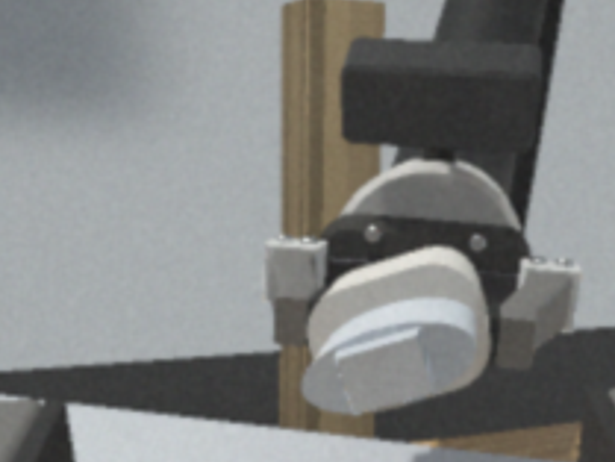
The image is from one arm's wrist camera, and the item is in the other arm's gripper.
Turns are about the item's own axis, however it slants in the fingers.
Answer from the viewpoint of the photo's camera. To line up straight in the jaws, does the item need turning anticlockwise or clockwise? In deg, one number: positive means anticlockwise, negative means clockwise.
-22
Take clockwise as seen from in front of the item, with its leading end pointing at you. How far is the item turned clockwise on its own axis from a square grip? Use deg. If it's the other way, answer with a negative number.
-22
